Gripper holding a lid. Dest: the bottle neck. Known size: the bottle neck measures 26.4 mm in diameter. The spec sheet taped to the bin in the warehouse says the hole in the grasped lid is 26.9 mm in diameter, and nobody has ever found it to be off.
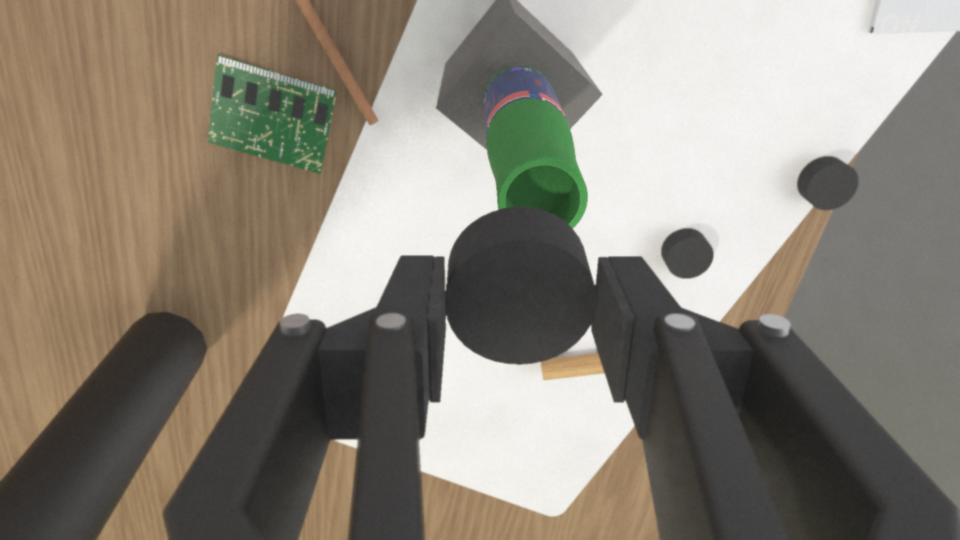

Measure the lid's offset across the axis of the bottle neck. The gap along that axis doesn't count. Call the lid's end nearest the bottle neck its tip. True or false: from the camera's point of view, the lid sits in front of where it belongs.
True
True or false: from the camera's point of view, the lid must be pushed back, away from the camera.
True
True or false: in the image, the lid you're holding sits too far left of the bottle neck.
True
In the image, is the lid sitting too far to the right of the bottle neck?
No
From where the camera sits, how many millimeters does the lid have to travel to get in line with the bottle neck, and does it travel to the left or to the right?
9.3 mm, to the right
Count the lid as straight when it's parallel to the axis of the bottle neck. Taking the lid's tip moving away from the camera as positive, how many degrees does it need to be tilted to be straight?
3°
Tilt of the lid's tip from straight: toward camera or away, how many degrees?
Toward, 3°
